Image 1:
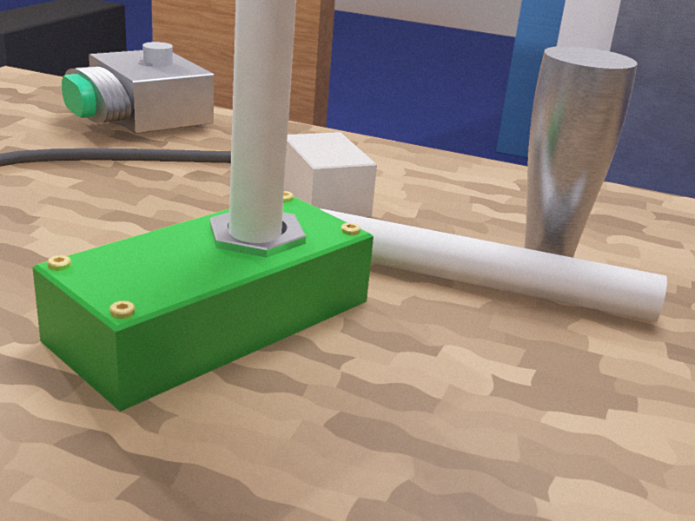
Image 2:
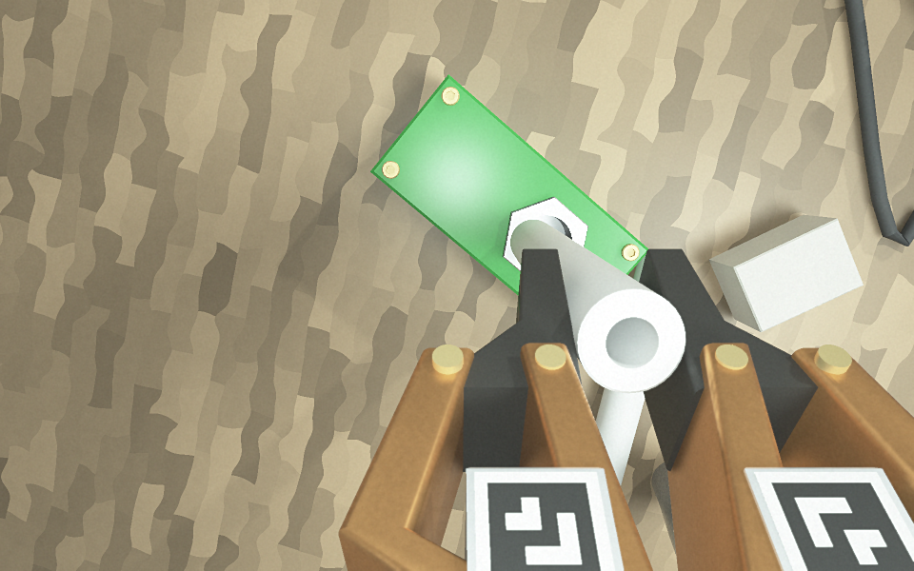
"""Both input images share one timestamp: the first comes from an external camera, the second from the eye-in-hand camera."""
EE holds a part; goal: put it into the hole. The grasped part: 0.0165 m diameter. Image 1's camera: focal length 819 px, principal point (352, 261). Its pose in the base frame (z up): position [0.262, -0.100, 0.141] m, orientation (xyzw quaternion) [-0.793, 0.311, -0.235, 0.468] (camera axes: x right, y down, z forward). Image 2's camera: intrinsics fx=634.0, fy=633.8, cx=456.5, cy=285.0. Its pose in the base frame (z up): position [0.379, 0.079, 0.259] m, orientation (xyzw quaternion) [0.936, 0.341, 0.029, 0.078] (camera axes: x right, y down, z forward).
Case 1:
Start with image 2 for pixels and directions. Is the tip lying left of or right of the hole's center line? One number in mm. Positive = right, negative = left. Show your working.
Tip at (533, 242), hole at (545, 241)
Gap along the axis ≈ 0.3 mm
Pushed straight in, it lands at (532, 242)
Its miss has a component of 12.8 px left
Scale that way ≈ 2.76 px/mm
Offset = 12.8 / 2.76 = 4.6 mm
So: -4.6
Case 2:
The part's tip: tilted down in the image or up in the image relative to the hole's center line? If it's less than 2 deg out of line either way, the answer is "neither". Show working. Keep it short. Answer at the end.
Tip at (533, 242)
50 mm back along its center line: (552, 262)
If it were straight, that would be at (553, 259)
The difference has a component of 2.7 px down in the image
At about 3.49 px/mm, that's 2.7 / 3.49 = 0.8 mm
Its tail end leans asin(0.8 / 50) = 1° that way, so its tip points up in the image
So: neither
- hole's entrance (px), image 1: (257, 226)
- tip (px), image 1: (255, 231)
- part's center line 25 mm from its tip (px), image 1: (258, 156)
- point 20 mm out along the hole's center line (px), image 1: (259, 167)
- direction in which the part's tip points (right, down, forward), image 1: [-0.10, 0.88, 0.46]
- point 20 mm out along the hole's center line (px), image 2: (554, 247)
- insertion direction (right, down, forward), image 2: [0.00, -0.17, 0.99]
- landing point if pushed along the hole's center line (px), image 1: (255, 232)
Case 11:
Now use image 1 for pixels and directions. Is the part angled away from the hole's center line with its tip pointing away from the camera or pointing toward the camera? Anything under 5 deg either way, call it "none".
none
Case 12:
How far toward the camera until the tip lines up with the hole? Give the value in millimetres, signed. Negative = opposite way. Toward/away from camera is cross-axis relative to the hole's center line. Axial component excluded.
-4.6
